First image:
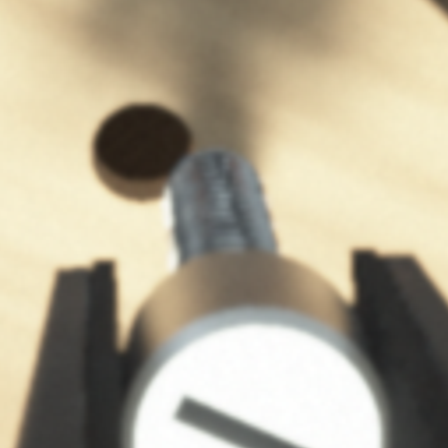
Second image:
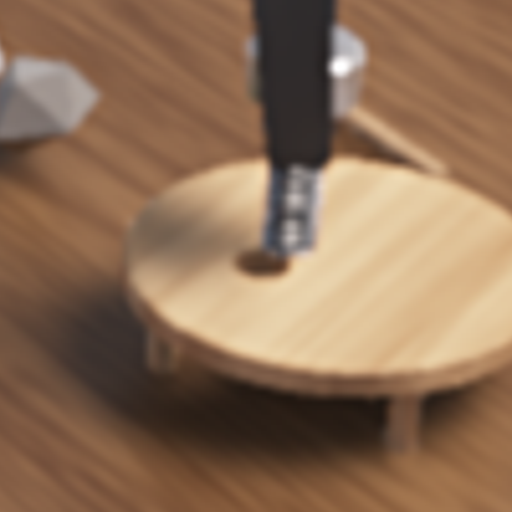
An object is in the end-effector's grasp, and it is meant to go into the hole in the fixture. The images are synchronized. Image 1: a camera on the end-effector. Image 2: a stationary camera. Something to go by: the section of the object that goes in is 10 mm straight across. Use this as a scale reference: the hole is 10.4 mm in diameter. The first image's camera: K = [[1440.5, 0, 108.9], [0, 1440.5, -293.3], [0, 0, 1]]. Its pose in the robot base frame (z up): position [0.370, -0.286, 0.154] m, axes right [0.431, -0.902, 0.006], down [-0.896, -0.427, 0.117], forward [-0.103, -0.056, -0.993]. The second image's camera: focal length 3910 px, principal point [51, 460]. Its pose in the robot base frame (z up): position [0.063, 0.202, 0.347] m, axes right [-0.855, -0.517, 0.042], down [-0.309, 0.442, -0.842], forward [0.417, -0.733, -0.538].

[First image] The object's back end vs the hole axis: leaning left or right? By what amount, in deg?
0.0 degrees
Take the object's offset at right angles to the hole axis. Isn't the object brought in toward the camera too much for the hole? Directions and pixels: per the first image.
No
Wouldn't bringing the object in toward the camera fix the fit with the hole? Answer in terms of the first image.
Yes
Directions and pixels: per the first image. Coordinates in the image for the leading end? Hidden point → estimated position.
[214, 194]
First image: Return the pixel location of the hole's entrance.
[142, 152]
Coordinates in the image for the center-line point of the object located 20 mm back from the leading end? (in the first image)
[233, 303]
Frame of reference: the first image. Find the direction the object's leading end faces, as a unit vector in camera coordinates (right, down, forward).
[-0.01, -0.12, 0.99]
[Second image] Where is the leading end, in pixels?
[289, 245]
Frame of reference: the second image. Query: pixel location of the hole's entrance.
[262, 264]
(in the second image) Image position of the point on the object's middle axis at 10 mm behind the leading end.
[293, 194]
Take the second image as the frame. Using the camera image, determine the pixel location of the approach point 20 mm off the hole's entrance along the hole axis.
[270, 159]
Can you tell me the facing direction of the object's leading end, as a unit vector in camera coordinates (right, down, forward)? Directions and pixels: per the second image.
[-0.04, 0.84, 0.54]
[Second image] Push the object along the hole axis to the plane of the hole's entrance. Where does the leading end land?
[288, 246]
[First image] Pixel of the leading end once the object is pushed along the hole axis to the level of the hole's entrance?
[214, 193]
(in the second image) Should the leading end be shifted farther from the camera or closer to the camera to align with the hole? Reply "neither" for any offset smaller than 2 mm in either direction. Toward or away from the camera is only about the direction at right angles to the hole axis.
Closer
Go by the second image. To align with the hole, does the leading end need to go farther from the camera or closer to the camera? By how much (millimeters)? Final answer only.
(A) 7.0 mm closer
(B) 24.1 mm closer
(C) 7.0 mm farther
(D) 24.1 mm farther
A
